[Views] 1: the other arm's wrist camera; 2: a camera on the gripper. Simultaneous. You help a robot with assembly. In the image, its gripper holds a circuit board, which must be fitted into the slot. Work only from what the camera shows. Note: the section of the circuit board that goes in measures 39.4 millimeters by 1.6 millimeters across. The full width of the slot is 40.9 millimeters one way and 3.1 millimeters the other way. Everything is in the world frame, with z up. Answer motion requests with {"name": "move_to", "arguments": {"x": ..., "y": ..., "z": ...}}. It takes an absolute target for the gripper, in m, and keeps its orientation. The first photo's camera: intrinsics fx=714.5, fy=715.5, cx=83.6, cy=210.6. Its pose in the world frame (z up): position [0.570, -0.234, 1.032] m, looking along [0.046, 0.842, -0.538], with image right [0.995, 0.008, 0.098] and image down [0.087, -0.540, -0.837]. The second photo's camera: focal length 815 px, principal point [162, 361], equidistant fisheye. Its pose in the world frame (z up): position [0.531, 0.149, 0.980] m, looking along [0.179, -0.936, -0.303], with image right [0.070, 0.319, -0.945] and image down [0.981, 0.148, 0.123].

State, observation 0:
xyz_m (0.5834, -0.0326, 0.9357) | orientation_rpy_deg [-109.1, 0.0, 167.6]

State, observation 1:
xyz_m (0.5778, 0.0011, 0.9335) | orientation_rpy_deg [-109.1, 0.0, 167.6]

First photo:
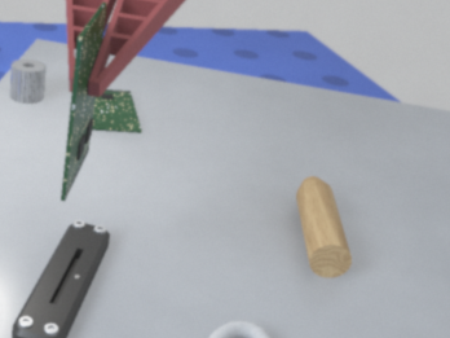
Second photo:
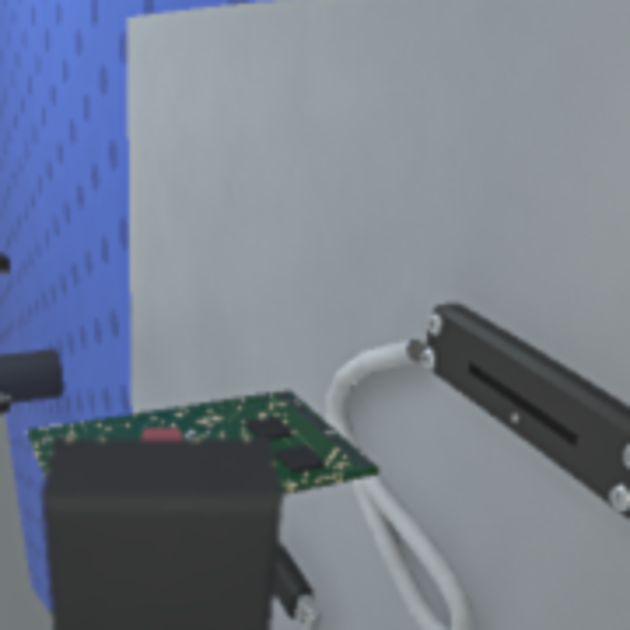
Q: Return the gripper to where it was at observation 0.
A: {"name": "move_to", "arguments": {"x": 0.5834, "y": -0.0326, "z": 0.9357}}
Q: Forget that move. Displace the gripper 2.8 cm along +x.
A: {"name": "move_to", "arguments": {"x": 0.6058, "y": 0.0011, "z": 0.9335}}
